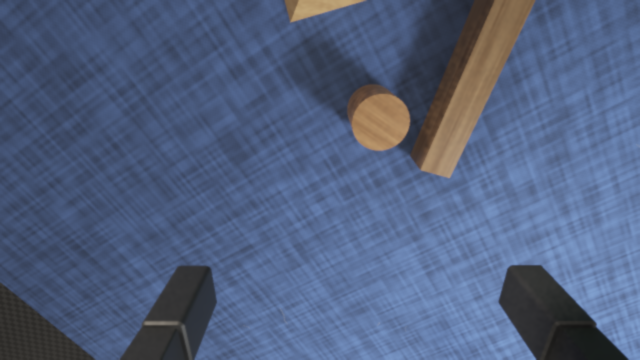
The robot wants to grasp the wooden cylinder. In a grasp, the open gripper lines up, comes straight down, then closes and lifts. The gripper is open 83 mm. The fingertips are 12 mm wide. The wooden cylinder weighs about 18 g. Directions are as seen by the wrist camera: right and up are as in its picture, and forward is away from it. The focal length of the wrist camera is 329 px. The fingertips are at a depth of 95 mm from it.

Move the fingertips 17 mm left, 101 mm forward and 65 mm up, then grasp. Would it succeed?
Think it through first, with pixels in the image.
Open fingertips: [240, 122] and [379, 121]
Their height above the table: 23 mm
Way in: a finger hits the wooden cylinder at [401, 116].
Answer: No.

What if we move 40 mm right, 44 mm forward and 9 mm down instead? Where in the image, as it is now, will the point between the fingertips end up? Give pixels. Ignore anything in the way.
[441, 272]

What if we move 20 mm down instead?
[357, 353]

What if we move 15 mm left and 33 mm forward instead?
[309, 257]

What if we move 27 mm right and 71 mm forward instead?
[395, 239]
